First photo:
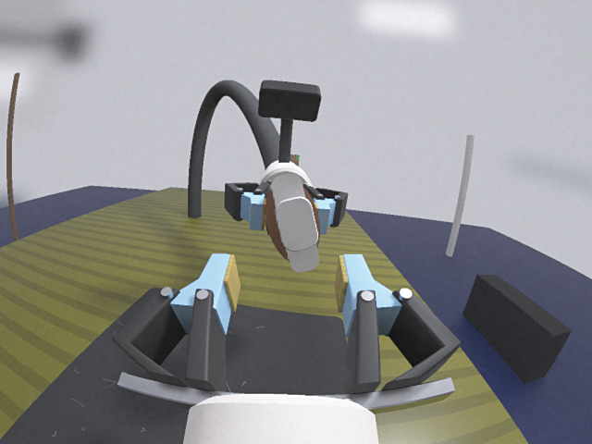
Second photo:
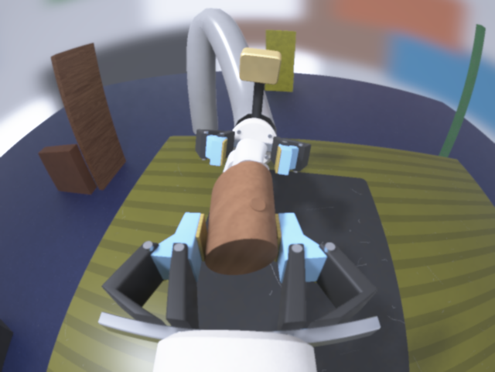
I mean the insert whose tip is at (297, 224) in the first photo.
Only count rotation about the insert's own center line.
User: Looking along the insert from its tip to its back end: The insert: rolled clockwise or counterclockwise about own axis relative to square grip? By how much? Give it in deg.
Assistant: 18 degrees counterclockwise

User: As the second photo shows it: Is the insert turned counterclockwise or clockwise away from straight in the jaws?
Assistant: Clockwise

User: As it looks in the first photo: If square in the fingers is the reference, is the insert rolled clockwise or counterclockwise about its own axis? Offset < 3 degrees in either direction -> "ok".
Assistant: Counterclockwise
